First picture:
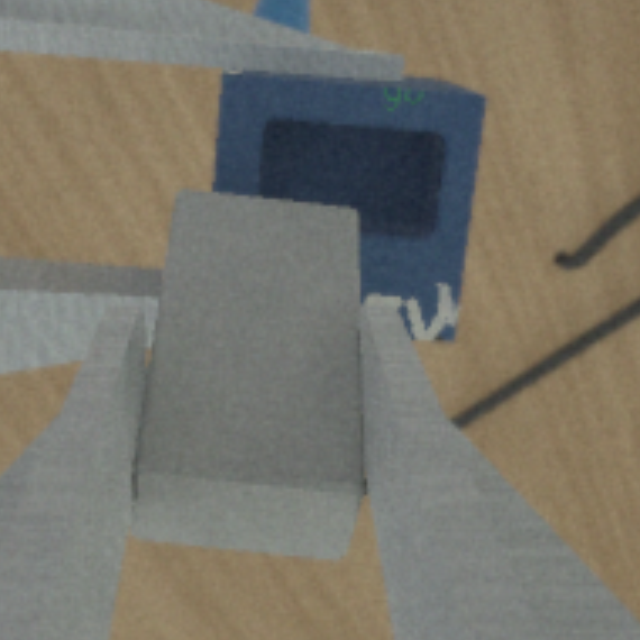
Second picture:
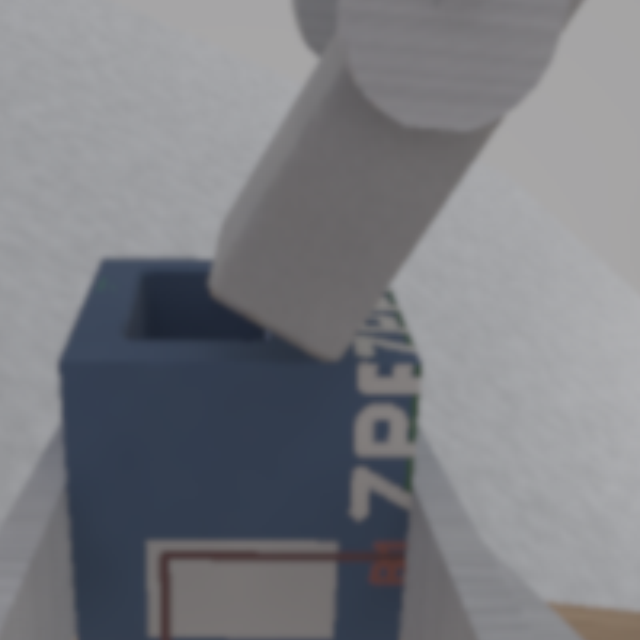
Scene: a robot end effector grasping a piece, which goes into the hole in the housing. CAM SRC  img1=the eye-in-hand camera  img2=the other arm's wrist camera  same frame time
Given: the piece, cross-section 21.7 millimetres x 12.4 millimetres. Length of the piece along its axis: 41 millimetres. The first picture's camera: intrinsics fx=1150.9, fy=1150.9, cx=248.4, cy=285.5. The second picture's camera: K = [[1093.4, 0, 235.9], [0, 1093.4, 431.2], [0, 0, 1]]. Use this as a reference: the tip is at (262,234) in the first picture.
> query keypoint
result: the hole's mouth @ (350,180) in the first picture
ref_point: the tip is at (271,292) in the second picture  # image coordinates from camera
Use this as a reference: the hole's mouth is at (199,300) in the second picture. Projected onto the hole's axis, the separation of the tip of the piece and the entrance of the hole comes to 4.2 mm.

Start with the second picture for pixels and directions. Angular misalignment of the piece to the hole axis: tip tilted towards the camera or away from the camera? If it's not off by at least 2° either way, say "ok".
ok
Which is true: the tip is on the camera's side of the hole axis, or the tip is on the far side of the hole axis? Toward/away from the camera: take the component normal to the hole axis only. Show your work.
Tip at (271,292), hole at (199,300)
Gap along the axis ≈ 4.2 mm
Pushed straight in, it lands at (270,336)
Its miss has a component of 35.5 px towards the camera
Scale that way ≈ 3.4 px/mm
Offset = 35.5 / 3.4 = 10.4 mm
Answer: camera's side
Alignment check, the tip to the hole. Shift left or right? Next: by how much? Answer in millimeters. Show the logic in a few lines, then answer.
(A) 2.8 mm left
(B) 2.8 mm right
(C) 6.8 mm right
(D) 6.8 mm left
Tip at (271,292), hole at (199,300)
Gap along the axis ≈ 4.2 mm
Pushed straight in, it lands at (270,336)
Its miss has a component of 71.0 px right
Scale that way ≈ 10.47 px/mm
Offset = 71.0 / 10.47 = 6.8 mm
Answer: D
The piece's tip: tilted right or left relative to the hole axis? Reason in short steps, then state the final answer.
Tip at (271,292)
10 mm back along its center line: (332,196)
If it were straight, that would be at (273,180)
The difference has a component of 58.8 px right
At about 11.64 px/mm, that's 58.8 / 11.64 = 5.1 mm
Its back end leans asin(5.1 / 10) = 31° that way, so its tip points left
Answer: left
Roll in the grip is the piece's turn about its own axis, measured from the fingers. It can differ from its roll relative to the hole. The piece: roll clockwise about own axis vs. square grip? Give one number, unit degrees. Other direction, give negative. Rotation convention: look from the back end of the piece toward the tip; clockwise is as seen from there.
6
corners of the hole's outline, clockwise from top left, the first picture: (264,118), (448,133), (434,240), (255,225)
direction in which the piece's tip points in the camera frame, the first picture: [0.05, -0.69, 0.72]
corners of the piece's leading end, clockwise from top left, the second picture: (223,232), (320,289), (328,363), (211,296)
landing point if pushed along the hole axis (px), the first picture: (261,227)
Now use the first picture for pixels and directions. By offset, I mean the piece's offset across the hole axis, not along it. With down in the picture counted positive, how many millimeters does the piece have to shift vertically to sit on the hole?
-5.9 mm
